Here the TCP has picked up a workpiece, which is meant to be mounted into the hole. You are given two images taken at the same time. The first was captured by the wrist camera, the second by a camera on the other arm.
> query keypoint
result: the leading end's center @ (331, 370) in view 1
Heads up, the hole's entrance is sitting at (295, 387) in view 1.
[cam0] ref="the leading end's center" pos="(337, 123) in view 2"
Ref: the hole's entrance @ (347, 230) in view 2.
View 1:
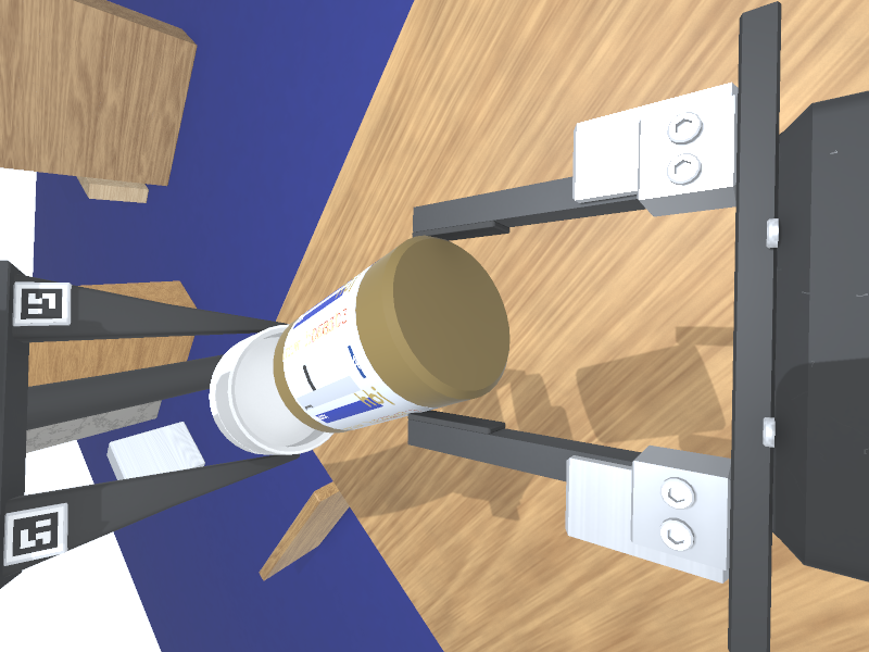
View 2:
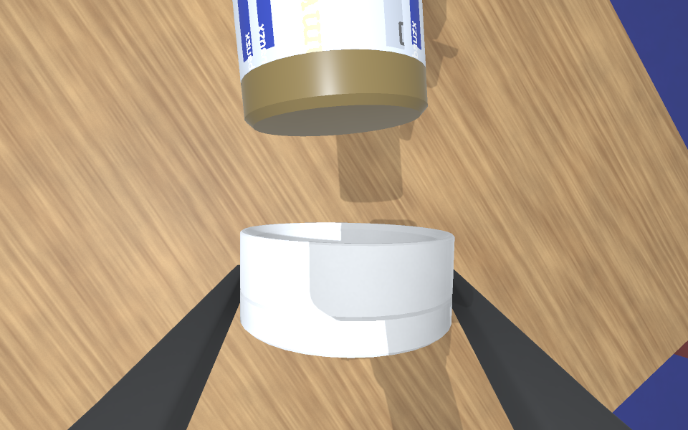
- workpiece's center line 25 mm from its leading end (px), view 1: (365, 355)
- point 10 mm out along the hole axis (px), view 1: (306, 384)
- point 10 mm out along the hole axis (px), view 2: (347, 194)
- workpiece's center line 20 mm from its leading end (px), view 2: (331, 49)
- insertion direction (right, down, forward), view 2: [-0.02, 1.00, 0.06]
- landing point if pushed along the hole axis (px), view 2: (335, 229)
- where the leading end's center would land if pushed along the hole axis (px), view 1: (297, 379)
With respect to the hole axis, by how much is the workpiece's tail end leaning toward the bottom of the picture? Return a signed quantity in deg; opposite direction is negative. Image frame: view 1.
-5.8
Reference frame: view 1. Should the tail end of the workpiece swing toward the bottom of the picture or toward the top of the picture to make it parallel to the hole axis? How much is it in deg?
5.8° down
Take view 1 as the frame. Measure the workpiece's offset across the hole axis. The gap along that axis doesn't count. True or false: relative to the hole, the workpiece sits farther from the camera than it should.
True
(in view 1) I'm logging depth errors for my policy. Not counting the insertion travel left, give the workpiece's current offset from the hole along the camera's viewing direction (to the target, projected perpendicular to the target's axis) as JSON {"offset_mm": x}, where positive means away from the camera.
{"offset_mm": 1.6}
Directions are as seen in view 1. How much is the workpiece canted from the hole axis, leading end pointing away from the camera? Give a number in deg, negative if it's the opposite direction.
0.6
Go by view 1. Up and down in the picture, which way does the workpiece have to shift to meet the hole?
Down
